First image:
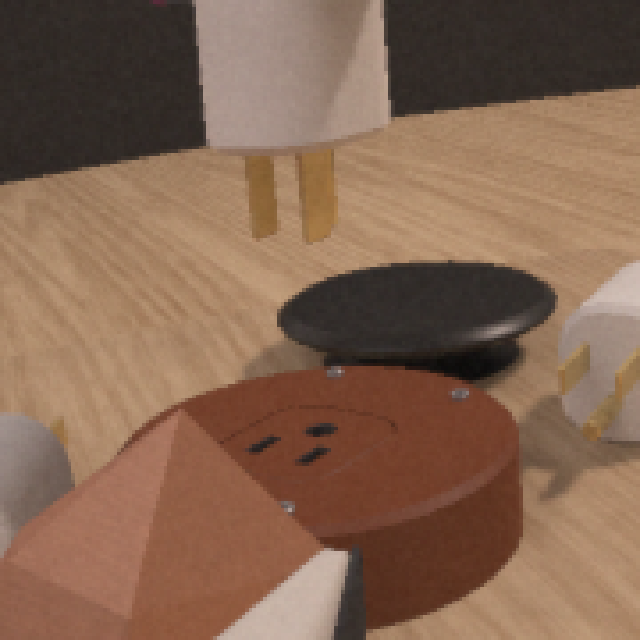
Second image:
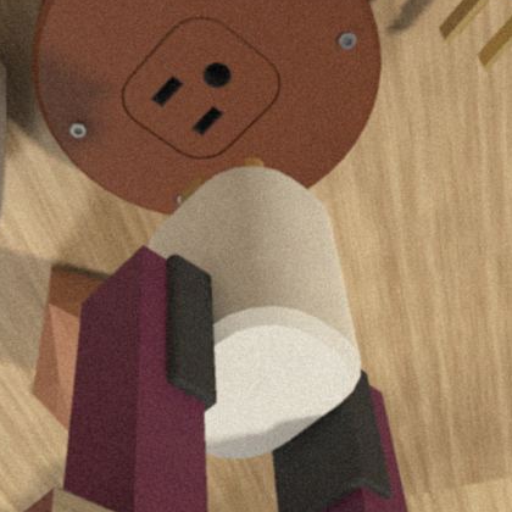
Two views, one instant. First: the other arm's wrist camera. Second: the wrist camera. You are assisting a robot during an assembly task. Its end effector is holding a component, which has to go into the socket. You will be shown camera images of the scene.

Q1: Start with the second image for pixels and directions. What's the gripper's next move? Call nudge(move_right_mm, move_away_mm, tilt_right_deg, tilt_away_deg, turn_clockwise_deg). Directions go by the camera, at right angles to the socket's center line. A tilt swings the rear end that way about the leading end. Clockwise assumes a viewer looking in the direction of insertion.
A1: nudge(-5.5, 2.6, 0, 1, 0)
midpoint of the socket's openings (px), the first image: (303, 440)
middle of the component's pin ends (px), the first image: (308, 231)
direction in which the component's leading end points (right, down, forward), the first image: [0.05, 0.93, 0.37]
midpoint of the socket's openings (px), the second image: (201, 92)
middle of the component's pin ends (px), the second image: (232, 184)
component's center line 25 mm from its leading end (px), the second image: (240, 262)
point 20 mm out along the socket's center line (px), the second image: (203, 138)
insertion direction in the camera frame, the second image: [-0.07, -0.69, 0.72]
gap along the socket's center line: 42 mm
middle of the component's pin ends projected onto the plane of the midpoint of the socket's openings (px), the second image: (223, 81)
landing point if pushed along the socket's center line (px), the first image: (328, 431)
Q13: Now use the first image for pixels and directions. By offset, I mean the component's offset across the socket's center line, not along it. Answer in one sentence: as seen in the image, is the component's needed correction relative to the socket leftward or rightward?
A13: Its needed correction is leftward.
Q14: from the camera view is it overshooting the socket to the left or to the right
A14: to the right
